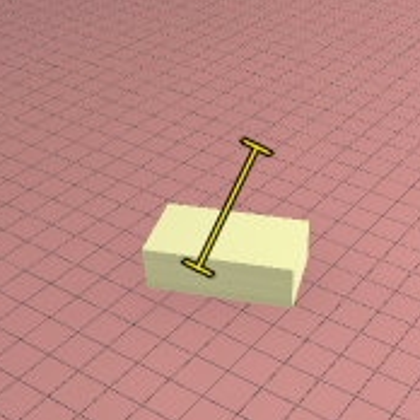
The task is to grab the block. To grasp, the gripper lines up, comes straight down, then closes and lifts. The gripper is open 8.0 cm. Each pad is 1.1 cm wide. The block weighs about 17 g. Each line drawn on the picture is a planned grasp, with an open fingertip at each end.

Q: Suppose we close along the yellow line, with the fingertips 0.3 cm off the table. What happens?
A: A finger hits the block on the way in.
